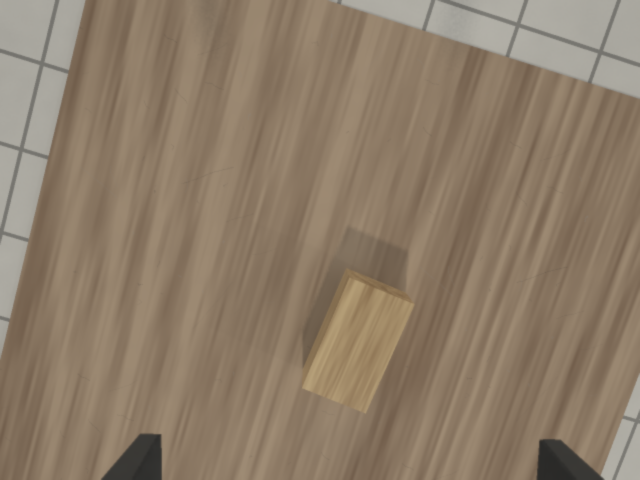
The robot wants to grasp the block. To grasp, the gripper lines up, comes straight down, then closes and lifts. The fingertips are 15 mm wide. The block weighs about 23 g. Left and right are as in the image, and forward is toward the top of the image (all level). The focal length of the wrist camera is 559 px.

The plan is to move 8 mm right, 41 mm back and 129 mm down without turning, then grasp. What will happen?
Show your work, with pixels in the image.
Open fingertips: (256, 401) and (441, 404)
Their height above the table: 6 mm
Way in: clear.
The fingers overlap it by 17 mm from their tips.
They meet a corner or a slope.
That's too steep for friction to hold.
Answer: It slips out as the fingers close.

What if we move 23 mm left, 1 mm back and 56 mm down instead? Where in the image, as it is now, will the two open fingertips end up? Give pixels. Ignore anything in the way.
(136, 377) and (400, 381)

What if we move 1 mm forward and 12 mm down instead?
(175, 434) and (517, 439)

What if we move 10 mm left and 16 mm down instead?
(140, 432) and (475, 437)

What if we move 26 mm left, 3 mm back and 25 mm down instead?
(92, 427) and (408, 431)

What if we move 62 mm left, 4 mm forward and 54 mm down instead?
(14, 366) and (283, 370)

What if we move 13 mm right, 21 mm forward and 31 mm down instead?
(235, 336) and (543, 341)
